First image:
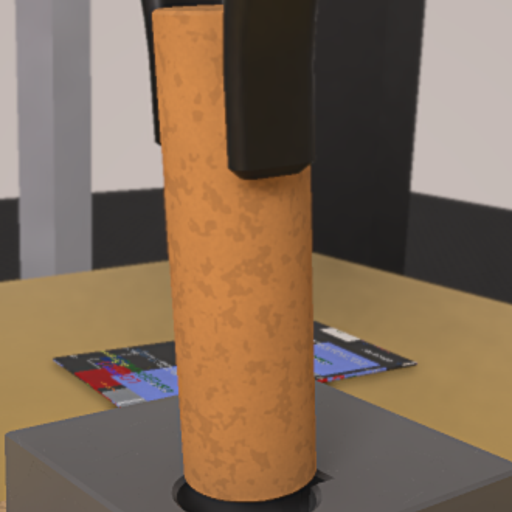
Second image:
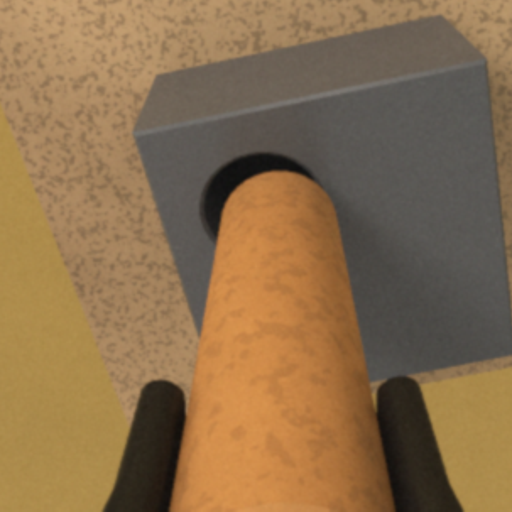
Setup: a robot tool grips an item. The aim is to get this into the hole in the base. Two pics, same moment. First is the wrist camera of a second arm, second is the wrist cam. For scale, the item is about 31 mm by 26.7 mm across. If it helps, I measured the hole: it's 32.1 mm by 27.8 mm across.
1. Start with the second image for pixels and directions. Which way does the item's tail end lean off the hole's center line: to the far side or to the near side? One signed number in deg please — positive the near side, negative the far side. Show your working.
Leading end at [279, 224]
50 mm back along its center line: [280, 363]
If it were straight, that would be at [288, 389]
The difference has a component of 24.8 px to the near side
At about 4.83 px/mm, that's 24.8 / 4.83 = 5.1 mm
Its tail end leans asin(5.1 / 50) = 6° that way, so its leading end points to the far side
Answer: 6
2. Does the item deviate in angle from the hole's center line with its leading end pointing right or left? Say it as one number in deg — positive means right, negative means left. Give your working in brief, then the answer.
Leading end at [279, 224]
50 mm back along its center line: [280, 363]
If it were straight, that would be at [288, 389]
The difference has a component of 7.5 px left
At about 6.21 px/mm, that's 7.5 / 6.21 = 1.2 mm
Its tail end leans asin(1.2 / 50) = 1° that way, so its leading end points right
Answer: 1
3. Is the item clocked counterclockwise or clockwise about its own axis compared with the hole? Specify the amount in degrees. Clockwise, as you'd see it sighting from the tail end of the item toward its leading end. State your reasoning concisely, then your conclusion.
Across its leading end, its midline runs from [229, 245] to [329, 202]
Matched to the hole, that would run from [225, 234] to [332, 213]
So it's rolled about 13° counterclockwise
Answer: counterclockwise, 13°
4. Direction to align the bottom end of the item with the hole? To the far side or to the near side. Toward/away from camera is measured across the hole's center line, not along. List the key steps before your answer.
The second image: leading end at [279, 224], hole at [263, 209]
The first image: leading end at [250, 470], hole at [247, 492]
Let g be the gap along the axis, d the offset away from the second image's camera, and s the offset to the right in the second image
s ≈ 3.5 mm
In the second image it looks 3.5 mm out along the axis: 0.51 g + 0.86 d - 0.02 s = 3.5
In the first image it looks 4.3 mm out along the axis: 0.91 g + 0.2 d + 0.37 s = 4.3
Solving: g = 2.7 mm, d = 2.5 mm
Answer: near side
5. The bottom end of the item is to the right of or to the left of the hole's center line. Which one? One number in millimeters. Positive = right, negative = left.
3.5
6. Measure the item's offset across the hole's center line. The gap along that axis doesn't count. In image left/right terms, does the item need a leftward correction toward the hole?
Yes
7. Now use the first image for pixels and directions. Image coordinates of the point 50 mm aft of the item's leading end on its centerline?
[239, 230]
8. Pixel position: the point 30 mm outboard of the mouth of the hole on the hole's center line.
[253, 347]
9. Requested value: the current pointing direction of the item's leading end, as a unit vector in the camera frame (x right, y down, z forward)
[0.03, 0.94, 0.33]
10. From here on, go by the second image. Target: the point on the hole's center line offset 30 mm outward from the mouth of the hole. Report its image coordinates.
[264, 290]
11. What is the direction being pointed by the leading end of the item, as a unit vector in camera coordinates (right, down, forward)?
[-0.01, -0.28, 0.96]
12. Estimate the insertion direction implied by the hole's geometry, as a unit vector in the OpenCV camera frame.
[-0.04, -0.37, 0.93]
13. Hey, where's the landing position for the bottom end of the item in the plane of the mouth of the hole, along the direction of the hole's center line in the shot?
[278, 218]
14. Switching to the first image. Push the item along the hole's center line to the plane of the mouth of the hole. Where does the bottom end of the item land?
[249, 483]
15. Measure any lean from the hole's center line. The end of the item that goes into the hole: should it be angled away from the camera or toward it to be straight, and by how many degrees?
Toward the camera, 4°
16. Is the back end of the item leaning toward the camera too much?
Yes
